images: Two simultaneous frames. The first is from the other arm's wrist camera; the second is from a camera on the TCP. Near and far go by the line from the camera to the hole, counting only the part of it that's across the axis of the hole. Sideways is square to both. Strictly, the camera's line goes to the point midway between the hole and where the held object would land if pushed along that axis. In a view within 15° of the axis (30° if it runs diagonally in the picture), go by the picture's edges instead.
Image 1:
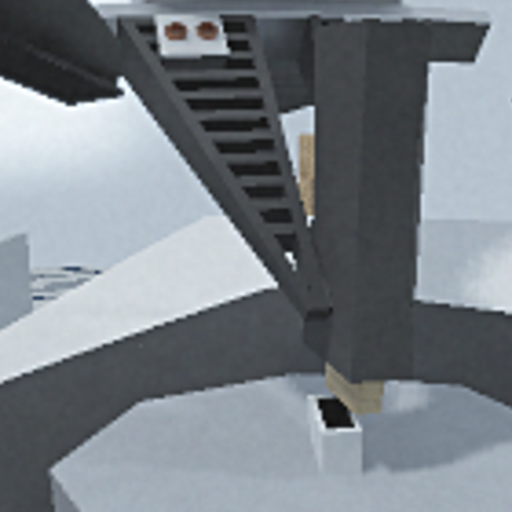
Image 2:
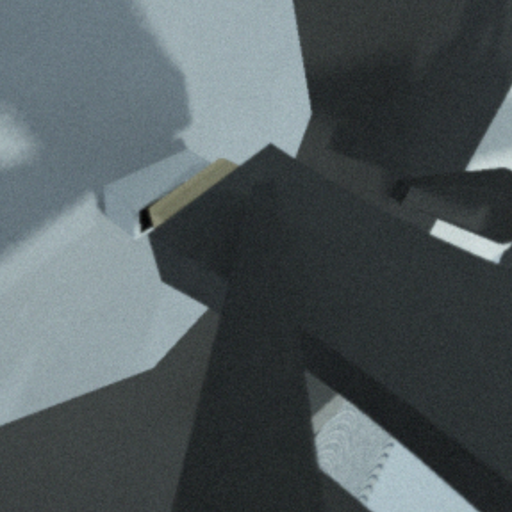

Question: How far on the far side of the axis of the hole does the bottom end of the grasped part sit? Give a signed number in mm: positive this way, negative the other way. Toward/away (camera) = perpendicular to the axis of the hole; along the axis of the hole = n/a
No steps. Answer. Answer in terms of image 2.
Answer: -3.0
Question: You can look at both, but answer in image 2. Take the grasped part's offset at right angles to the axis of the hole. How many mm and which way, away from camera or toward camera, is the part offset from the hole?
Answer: 3.0 mm toward the camera.
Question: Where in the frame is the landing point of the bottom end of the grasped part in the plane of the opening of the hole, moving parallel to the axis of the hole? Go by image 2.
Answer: (179, 186)
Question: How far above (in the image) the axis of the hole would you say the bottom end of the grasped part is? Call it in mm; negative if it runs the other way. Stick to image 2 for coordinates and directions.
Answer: +2.9
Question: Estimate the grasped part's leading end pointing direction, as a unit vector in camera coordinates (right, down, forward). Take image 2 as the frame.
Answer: [-0.74, -0.40, 0.53]
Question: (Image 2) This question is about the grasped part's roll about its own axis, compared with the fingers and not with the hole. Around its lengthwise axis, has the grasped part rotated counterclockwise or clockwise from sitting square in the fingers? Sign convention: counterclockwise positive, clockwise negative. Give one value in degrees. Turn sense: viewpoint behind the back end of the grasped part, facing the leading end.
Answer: 0
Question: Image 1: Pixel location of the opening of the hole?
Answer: (334, 411)
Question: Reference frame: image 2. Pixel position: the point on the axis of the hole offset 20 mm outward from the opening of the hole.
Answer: (244, 244)
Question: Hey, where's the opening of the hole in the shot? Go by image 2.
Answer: (179, 201)
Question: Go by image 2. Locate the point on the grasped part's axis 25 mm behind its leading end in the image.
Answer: (273, 243)
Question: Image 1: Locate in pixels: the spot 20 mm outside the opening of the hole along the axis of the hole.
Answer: (333, 325)
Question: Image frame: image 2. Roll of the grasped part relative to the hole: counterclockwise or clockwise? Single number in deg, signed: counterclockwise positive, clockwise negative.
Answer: +11
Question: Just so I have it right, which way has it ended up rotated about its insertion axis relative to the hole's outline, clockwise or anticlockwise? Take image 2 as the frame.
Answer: Anticlockwise
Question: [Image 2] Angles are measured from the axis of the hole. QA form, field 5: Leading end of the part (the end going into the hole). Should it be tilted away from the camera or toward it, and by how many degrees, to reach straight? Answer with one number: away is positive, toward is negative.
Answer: -2°
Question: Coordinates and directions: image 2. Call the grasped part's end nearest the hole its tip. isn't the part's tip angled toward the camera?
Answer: no
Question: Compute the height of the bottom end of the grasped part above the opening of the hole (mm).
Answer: 2.7
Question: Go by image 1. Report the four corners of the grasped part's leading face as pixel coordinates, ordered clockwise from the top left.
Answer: (326, 387), (348, 385), (380, 412), (356, 414)
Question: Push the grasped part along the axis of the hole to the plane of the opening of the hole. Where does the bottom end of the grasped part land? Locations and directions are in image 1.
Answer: (352, 410)
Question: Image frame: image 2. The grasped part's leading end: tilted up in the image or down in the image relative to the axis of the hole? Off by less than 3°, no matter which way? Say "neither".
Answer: neither
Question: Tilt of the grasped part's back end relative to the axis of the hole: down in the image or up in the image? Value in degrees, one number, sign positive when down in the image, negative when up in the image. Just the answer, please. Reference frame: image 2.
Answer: -1
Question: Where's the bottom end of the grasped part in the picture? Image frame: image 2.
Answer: (187, 191)
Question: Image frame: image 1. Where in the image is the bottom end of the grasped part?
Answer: (352, 399)
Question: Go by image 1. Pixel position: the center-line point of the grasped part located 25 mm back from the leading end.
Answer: (356, 290)
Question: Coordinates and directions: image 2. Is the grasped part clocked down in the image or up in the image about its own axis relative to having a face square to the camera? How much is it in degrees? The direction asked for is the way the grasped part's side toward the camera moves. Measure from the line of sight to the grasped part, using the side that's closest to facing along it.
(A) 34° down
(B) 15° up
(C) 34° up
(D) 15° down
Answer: C
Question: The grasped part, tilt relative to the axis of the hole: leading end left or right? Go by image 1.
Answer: left
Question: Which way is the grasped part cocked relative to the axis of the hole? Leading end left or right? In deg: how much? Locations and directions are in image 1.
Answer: 2° left
